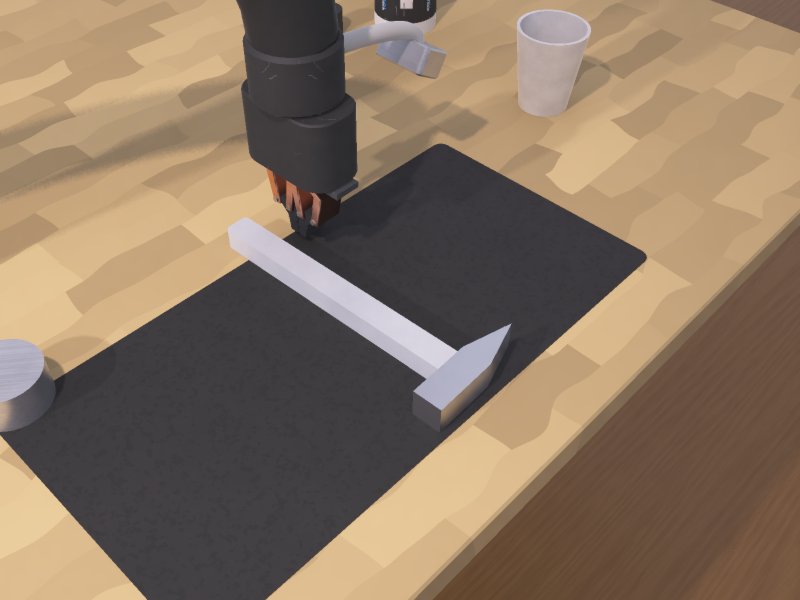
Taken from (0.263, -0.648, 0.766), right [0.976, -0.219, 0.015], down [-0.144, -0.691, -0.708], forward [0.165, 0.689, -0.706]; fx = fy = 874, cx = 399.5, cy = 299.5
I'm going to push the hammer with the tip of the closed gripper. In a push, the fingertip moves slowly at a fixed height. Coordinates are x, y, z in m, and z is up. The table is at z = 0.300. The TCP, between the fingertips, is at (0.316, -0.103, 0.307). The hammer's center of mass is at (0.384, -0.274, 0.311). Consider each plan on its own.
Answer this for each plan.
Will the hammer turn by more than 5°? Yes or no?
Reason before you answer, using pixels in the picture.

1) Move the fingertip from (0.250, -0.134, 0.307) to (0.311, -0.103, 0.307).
Center of mass: (442, 367)
Path: (229, 263) to (301, 227)
Looking along the push, its line passes 0.185 m left of the center of mass.
Pushing on the left turns it clockwise.
Answer: Yes

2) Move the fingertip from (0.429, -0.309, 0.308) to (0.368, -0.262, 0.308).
Center of mass: (442, 367)
Path: (520, 399) to (415, 361)
Looking along the push, its line passes 0.001 m left of the center of mass.
That leaves almost no lever to turn it.
Answer: No

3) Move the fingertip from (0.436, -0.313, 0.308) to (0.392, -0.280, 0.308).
Center of mass: (442, 367)
Path: (532, 401) to (456, 374)
The line of the push goes through the center of mass.
That leaves almost no lever to turn it.
Answer: No

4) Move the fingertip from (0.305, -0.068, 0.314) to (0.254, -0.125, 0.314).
Center of mass: (442, 367)
Path: (287, 195) to (232, 248)
Looking along the push, its line passes 0.196 m right of the center of mass.
Pushing on the right turns it counterclockwise.
Answer: Yes

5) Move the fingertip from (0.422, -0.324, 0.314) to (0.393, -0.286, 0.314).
Center of mass: (442, 367)
Path: (518, 413) to (460, 376)
The line of the push goes through the center of mass.
That leaves almost no lever to turn it.
Answer: No
